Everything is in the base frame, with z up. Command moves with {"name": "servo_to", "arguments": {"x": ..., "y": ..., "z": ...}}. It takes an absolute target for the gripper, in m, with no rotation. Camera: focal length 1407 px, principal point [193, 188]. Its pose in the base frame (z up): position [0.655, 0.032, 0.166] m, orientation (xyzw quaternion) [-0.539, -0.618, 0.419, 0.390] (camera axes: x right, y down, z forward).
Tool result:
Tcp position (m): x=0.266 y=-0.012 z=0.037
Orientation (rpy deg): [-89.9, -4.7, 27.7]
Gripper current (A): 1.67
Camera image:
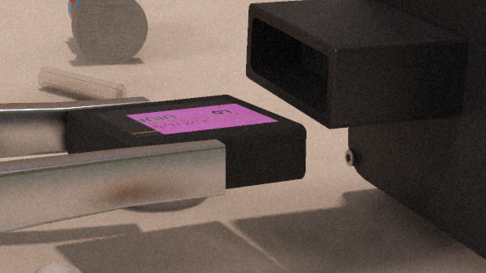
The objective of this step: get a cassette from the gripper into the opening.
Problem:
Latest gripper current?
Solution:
1.67 A
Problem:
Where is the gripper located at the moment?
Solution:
x=0.266 y=-0.012 z=0.037
